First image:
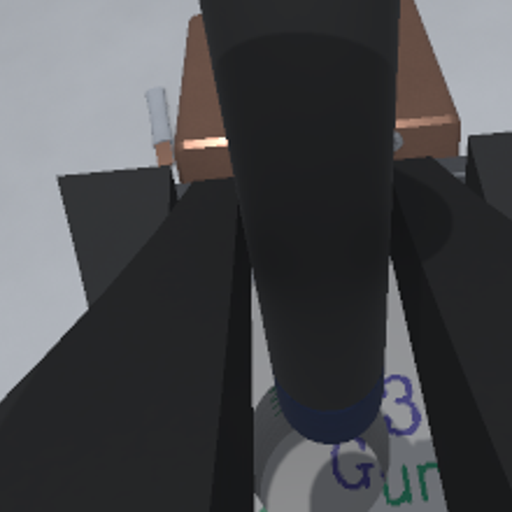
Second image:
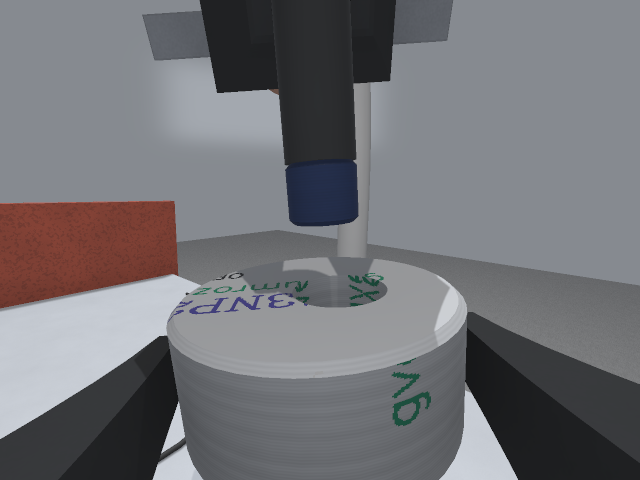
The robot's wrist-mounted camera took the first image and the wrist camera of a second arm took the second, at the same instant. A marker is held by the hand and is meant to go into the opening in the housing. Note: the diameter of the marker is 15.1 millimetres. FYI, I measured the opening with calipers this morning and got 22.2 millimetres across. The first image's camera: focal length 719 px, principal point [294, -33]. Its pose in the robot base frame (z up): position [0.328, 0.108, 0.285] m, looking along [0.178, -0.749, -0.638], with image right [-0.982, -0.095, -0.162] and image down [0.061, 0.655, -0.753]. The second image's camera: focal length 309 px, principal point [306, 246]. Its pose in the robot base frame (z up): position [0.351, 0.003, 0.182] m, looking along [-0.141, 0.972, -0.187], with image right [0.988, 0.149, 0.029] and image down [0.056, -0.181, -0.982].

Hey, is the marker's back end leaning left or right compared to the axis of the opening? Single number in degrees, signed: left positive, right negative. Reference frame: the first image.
0
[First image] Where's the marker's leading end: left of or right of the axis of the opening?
right
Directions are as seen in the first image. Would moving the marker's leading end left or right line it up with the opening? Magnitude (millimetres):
left, 2.7 mm
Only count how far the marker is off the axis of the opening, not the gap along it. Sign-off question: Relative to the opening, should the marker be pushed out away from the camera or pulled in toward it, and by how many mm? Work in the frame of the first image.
In toward the camera, 2.0 mm
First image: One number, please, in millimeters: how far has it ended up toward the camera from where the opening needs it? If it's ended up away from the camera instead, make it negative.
-2.0 mm
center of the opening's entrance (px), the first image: [317, 444]
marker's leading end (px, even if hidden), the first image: [330, 386]
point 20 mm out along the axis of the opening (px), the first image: [311, 393]
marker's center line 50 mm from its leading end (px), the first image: [314, 180]
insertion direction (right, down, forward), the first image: [0.06, 0.77, 0.63]
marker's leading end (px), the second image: [324, 222]
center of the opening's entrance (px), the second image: [339, 289]
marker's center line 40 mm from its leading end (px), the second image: [311, 17]
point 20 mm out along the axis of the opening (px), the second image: [334, 203]
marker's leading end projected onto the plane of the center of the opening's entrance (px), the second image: [328, 292]
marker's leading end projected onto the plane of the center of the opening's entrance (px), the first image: [333, 428]
